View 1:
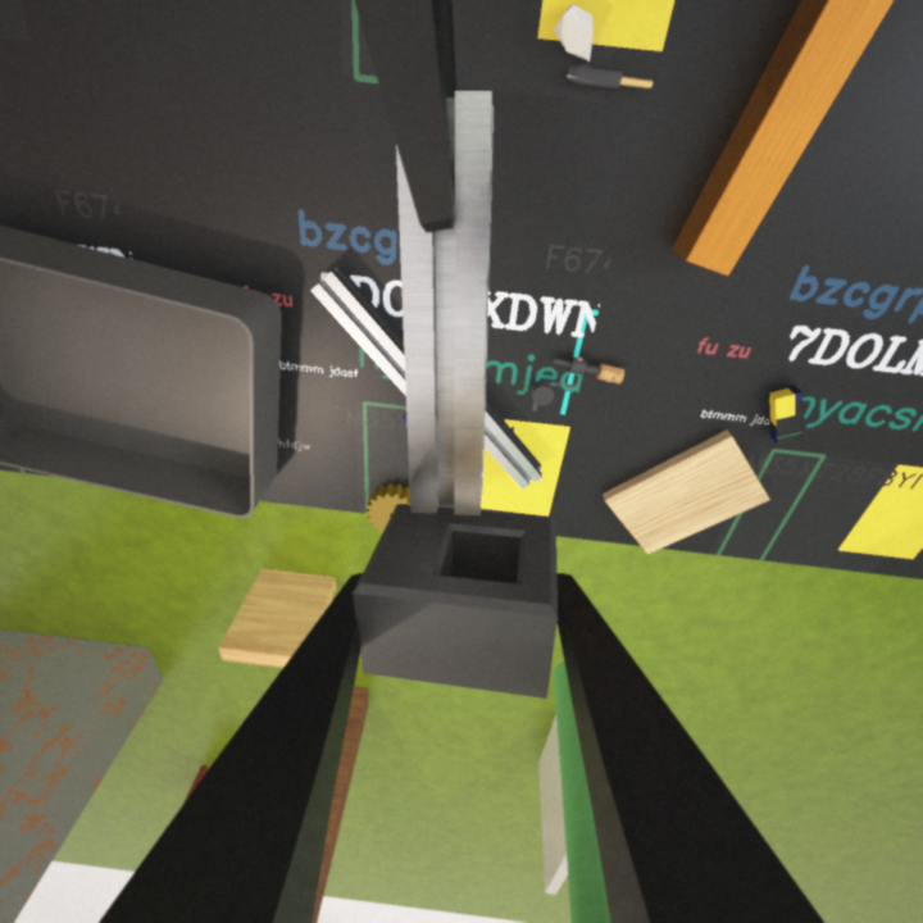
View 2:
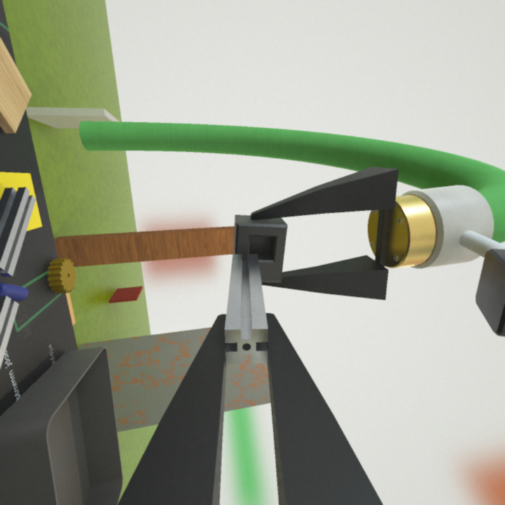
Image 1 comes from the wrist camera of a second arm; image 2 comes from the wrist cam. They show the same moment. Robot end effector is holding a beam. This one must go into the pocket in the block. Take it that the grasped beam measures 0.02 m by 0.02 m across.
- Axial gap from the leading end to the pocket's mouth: 8.2 mm
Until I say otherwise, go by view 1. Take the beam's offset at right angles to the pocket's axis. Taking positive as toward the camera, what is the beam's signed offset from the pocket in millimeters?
-15.4 mm
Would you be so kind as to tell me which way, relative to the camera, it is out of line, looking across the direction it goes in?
Away from the camera
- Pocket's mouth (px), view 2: [262, 249]
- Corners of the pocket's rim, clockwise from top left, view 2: [250, 236], [275, 237], [273, 260], [248, 260]
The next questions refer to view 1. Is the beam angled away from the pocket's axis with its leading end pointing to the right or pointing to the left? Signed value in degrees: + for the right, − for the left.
0
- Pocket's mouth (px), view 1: [482, 551]
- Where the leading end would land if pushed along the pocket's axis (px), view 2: [244, 261]
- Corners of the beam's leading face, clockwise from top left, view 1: [421, 481], [483, 483], [480, 515], [410, 512]
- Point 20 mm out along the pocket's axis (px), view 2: [265, 257]
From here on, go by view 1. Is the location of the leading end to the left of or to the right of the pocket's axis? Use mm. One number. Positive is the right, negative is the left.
-9.9
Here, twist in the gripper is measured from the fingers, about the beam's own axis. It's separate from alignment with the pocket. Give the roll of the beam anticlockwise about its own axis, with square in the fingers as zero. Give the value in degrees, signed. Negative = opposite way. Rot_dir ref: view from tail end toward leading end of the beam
0
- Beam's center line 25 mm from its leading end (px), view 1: [448, 419]
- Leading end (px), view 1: [448, 497]
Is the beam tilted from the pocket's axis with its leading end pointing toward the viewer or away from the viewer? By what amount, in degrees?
4° toward
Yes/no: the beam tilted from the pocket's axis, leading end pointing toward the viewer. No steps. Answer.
Yes
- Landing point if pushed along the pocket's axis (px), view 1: [449, 519]
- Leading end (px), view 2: [245, 265]
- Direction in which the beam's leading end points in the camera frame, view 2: [-0.03, -0.34, 0.94]
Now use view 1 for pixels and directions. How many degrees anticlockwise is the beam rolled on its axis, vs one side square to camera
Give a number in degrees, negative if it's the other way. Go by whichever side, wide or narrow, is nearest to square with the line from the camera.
-6
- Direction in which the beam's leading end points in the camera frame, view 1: [-0.01, 0.91, 0.41]
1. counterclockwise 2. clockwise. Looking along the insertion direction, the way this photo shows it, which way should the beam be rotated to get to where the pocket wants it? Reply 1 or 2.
2
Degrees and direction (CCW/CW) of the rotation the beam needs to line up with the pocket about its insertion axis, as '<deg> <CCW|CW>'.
4 CW
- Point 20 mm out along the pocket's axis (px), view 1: [484, 491]
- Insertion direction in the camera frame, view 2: [-0.10, -0.34, 0.93]
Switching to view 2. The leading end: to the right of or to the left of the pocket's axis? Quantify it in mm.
17.1 mm left
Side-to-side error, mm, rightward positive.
-17.1 mm
